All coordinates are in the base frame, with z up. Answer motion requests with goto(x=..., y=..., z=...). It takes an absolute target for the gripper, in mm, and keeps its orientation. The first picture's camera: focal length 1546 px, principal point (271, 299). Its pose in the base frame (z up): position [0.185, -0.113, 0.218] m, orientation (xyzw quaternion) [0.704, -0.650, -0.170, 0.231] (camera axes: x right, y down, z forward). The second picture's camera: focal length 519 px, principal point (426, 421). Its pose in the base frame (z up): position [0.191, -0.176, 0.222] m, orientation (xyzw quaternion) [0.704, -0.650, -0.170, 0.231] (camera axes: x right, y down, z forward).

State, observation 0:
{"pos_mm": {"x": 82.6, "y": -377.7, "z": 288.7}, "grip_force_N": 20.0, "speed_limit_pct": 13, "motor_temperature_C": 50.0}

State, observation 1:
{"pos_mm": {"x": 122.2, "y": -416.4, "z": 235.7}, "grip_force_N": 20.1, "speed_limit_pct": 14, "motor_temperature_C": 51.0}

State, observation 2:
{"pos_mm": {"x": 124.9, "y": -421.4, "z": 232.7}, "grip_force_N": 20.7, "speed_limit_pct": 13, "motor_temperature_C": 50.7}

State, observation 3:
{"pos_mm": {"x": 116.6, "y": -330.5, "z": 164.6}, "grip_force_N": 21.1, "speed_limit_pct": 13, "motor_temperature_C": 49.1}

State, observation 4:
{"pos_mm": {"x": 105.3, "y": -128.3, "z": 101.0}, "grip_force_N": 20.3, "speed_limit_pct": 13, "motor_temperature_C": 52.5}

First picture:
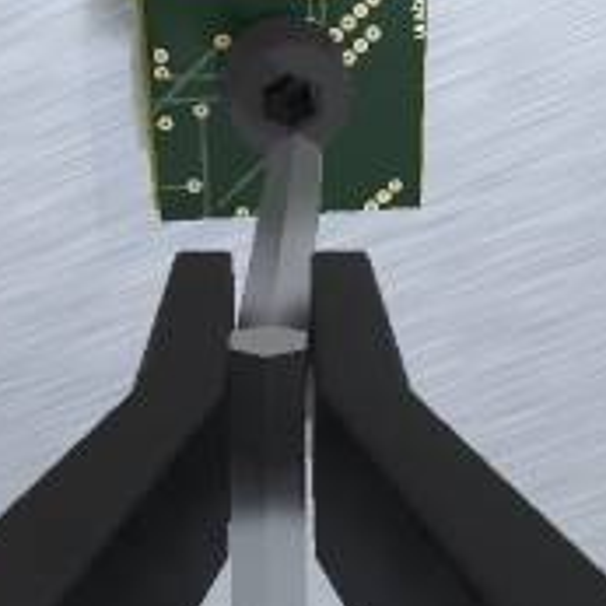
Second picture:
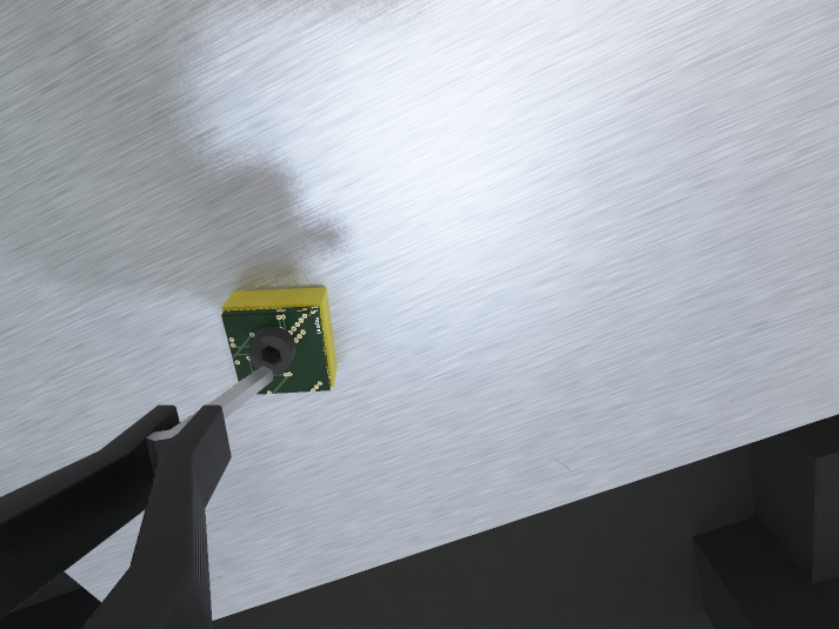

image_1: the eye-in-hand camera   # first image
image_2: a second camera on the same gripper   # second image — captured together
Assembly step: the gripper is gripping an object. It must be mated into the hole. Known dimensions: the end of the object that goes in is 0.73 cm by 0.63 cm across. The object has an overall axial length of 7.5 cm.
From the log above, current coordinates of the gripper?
{"x": 105.3, "y": -128.3, "z": 101.0}

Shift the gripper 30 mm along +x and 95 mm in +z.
goto(x=135.3, y=-128.3, z=196.0)

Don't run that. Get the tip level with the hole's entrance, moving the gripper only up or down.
goto(x=105.3, y=-128.3, z=88.4)
